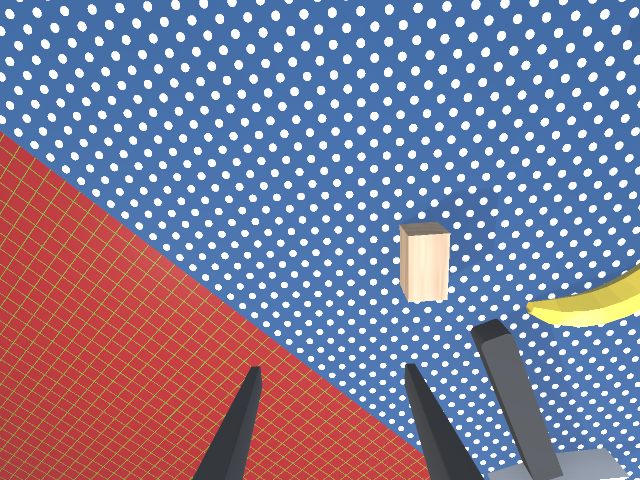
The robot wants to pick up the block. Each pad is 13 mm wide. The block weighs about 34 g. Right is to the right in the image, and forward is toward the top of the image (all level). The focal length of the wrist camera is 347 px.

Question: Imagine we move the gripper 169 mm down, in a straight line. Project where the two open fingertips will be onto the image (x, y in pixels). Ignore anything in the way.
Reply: [294, 246] and [364, 245]

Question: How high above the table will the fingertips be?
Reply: -12 mm

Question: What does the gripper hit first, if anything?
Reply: The table
